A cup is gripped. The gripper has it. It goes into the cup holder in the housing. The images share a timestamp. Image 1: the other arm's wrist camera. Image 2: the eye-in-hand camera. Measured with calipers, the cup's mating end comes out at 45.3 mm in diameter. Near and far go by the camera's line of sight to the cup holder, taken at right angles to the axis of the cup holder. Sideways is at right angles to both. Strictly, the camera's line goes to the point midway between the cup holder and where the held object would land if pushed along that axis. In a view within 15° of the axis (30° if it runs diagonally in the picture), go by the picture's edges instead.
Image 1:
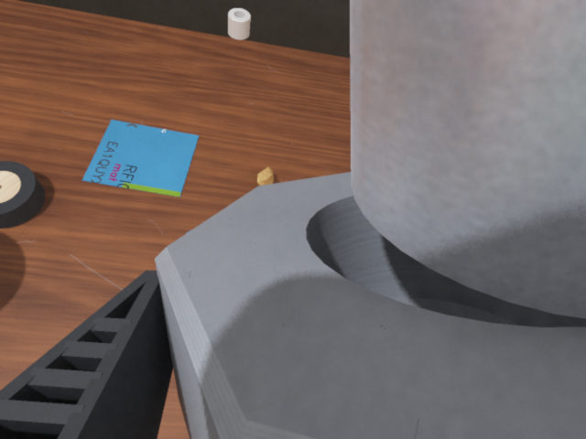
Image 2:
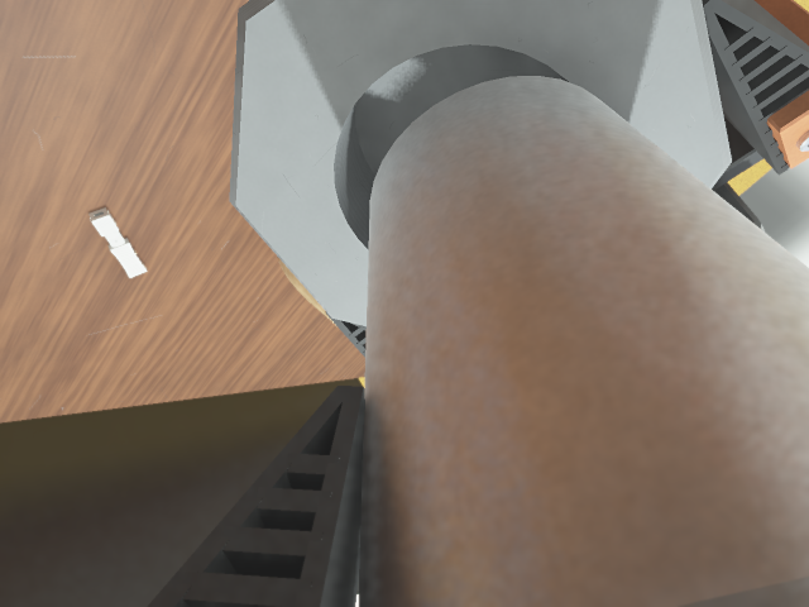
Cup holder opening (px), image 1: [462, 230]
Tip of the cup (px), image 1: [509, 196]
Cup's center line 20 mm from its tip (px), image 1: [573, 45]
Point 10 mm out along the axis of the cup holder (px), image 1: [471, 168]
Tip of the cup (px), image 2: [496, 201]
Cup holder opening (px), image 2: [464, 185]
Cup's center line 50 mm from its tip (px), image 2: [610, 470]
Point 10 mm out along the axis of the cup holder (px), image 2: [464, 214]
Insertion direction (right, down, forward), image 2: [0.08, -0.67, 0.74]
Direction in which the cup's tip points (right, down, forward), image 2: [-0.15, -0.75, 0.65]
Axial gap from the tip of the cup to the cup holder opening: 6.7 mm
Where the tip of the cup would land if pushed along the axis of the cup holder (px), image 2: [494, 182]
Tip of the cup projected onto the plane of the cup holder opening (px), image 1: [501, 239]
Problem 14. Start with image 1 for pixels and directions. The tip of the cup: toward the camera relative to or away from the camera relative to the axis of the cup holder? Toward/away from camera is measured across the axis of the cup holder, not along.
Toward
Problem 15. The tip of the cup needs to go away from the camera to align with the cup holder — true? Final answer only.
Yes
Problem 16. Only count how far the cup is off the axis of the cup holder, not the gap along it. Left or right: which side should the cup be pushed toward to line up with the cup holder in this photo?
left
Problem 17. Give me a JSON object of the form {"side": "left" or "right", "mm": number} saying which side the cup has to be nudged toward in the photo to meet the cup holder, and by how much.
{"side": "left", "mm": 5.6}
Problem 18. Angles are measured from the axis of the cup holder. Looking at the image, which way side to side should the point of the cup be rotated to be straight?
Right
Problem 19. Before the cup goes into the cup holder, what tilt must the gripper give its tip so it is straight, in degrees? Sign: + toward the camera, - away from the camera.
+11°
